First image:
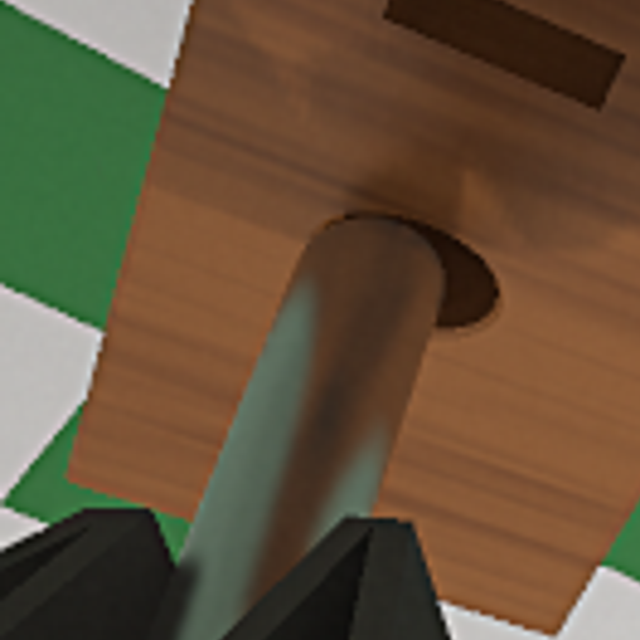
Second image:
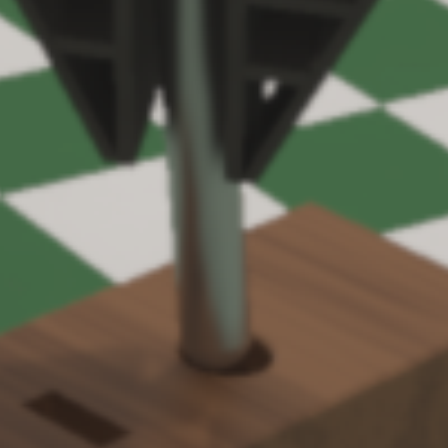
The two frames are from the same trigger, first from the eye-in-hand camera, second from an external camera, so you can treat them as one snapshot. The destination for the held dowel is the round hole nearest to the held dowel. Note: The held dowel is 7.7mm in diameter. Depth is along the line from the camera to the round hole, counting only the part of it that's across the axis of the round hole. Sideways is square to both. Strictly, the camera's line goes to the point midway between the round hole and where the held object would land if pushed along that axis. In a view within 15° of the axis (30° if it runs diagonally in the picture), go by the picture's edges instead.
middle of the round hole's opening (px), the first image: (405, 277)
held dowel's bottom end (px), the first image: (386, 237)
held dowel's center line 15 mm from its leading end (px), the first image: (315, 433)
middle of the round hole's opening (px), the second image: (225, 350)
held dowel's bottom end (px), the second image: (217, 364)
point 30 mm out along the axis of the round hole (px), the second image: (249, 95)
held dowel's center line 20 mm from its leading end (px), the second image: (205, 193)
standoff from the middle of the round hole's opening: 0.3 mm
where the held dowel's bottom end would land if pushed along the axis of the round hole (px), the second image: (217, 366)
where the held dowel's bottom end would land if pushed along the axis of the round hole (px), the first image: (387, 234)
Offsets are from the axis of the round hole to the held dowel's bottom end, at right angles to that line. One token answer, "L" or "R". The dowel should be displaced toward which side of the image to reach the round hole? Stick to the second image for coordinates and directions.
R
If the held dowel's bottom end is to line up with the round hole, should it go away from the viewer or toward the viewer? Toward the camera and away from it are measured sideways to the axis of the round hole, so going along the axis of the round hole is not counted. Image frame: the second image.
away
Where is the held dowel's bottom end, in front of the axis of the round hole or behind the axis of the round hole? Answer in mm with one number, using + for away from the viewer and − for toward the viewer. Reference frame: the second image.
-3.6
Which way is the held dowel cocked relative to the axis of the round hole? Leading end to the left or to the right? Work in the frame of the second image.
right
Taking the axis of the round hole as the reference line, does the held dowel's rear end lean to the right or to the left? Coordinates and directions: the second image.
left
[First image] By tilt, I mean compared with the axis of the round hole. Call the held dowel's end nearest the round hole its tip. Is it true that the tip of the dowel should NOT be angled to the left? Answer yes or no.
yes
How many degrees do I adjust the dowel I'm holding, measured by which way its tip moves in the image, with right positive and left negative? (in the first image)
6°
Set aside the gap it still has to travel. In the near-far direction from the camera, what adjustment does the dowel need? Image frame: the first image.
Move it farther from the camera.
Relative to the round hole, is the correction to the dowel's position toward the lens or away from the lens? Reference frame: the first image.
Away from the lens
